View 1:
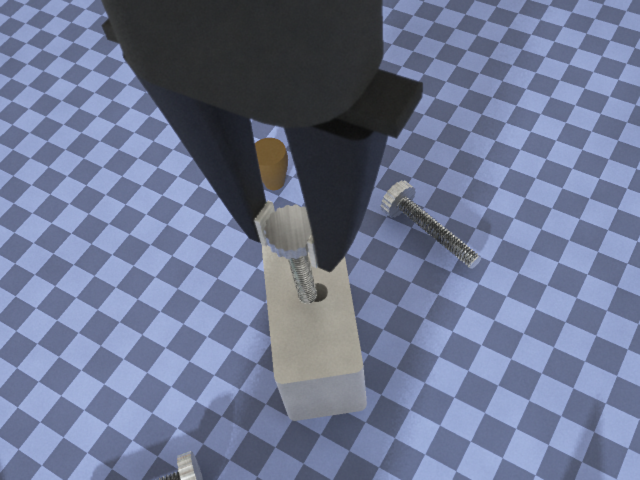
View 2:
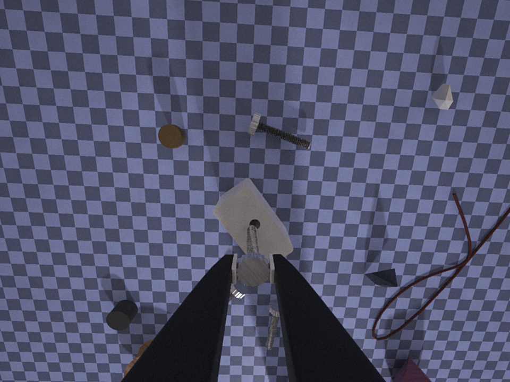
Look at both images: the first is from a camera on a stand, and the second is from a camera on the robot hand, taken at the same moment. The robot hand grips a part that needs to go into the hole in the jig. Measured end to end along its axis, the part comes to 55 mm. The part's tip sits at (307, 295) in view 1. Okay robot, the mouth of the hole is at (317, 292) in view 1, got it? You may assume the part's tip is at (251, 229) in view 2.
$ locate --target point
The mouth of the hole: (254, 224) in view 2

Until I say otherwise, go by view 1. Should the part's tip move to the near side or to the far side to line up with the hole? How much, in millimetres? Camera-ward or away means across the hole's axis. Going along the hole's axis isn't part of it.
1.4 mm to the far side
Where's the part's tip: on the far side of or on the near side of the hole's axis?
near side
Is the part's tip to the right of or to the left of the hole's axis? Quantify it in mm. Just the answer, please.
4.2 mm left
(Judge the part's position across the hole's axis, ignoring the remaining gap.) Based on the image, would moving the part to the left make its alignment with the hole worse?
Yes
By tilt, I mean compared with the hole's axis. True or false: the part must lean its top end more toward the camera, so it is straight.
False
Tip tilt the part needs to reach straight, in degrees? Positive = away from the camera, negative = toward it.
-3°
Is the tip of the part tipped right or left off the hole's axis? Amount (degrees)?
1 degree right
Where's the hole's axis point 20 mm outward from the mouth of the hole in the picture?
(312, 268)
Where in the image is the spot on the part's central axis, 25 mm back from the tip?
(300, 267)
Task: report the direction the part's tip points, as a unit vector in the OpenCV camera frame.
[0.09, 0.50, 0.86]
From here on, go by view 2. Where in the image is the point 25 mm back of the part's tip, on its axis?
(252, 245)
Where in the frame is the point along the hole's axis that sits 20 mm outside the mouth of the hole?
(255, 234)
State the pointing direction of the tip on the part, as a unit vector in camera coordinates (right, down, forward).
[-0.04, -0.27, 0.96]
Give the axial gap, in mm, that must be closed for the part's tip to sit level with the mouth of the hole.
1.3 mm
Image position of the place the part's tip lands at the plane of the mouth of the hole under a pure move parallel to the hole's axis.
(251, 228)
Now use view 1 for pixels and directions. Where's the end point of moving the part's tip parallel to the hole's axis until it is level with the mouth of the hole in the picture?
(308, 297)
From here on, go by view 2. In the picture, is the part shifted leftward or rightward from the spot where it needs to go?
It's shifted leftward.
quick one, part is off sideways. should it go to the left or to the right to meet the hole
to the right
